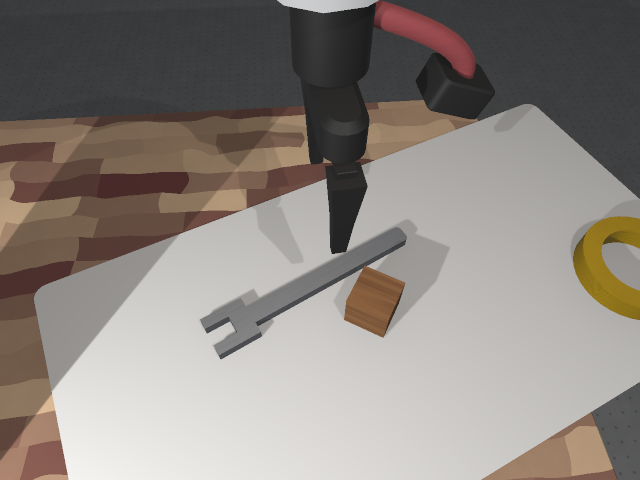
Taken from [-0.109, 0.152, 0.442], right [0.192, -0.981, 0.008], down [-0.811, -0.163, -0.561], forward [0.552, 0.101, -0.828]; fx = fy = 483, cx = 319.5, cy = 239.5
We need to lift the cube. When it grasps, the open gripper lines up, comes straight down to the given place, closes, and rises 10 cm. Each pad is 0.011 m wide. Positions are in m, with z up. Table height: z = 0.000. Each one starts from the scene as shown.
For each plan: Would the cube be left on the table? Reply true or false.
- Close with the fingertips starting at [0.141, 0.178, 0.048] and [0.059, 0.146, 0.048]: true
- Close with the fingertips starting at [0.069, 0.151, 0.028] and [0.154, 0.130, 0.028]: false
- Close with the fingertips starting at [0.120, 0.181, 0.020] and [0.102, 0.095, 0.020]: false
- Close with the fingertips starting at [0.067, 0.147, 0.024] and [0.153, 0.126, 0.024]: false
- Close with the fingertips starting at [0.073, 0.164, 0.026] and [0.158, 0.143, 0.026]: false
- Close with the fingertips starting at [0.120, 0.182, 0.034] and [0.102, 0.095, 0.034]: false
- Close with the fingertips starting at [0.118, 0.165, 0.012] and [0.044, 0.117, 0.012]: true
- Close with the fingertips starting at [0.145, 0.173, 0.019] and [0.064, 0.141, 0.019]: true
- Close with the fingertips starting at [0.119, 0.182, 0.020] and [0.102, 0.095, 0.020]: false
